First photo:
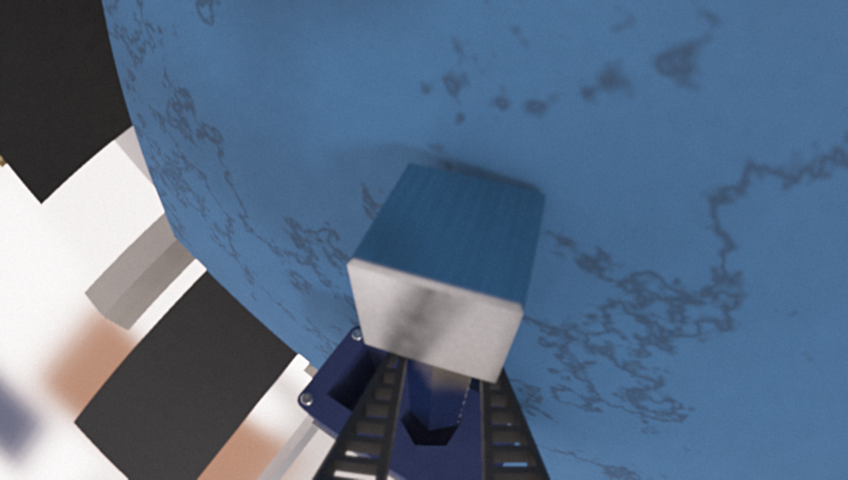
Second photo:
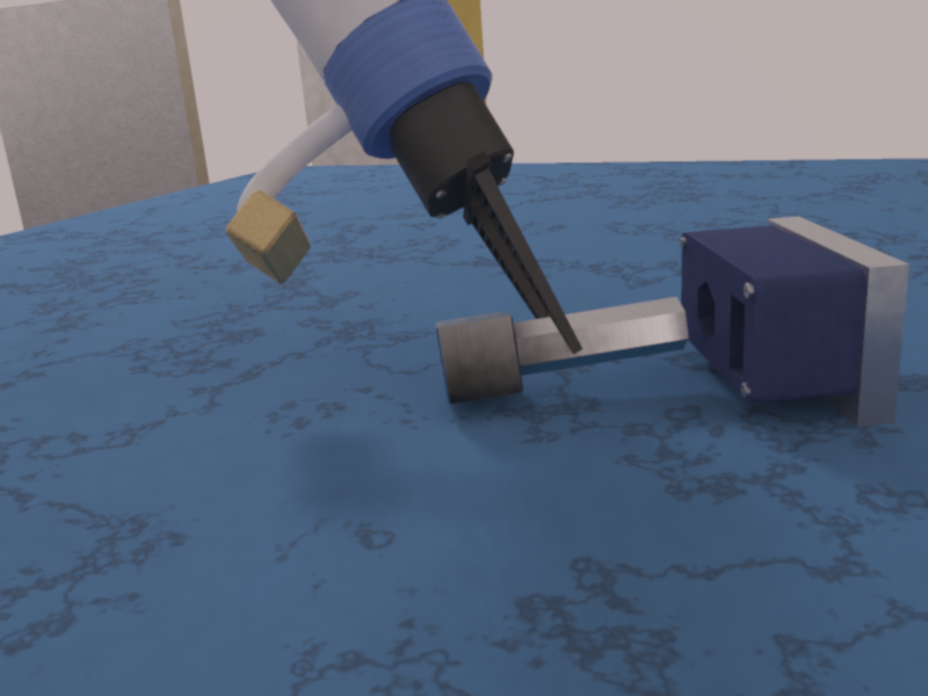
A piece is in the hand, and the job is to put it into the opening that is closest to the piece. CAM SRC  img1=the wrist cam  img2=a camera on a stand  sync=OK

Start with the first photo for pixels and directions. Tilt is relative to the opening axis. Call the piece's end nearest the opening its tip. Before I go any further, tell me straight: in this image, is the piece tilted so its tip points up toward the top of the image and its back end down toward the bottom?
No

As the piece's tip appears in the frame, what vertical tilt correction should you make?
Tip tilted up

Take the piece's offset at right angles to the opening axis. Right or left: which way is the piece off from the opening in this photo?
It's off to the right.

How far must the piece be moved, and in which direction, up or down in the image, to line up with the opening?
4.2 mm down

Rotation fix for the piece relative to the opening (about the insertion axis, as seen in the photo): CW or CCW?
CW

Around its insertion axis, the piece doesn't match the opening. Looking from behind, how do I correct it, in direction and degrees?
Clockwise by 13.1°
